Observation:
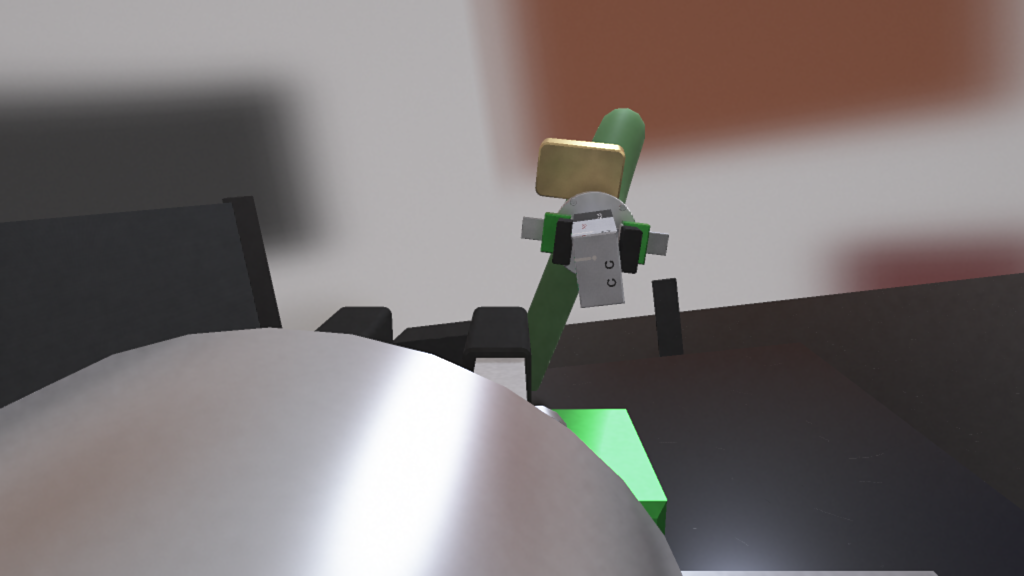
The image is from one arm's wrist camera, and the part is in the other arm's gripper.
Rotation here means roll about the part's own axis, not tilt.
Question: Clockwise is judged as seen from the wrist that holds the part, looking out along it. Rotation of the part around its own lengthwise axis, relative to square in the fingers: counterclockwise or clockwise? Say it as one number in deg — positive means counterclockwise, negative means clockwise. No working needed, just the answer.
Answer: -14.6
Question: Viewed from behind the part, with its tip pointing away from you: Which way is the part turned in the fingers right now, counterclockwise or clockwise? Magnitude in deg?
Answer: 14.6° clockwise
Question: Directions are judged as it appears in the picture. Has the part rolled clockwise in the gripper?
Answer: no
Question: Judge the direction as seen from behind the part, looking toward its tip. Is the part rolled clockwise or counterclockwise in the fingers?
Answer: clockwise
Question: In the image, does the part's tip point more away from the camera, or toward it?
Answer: toward
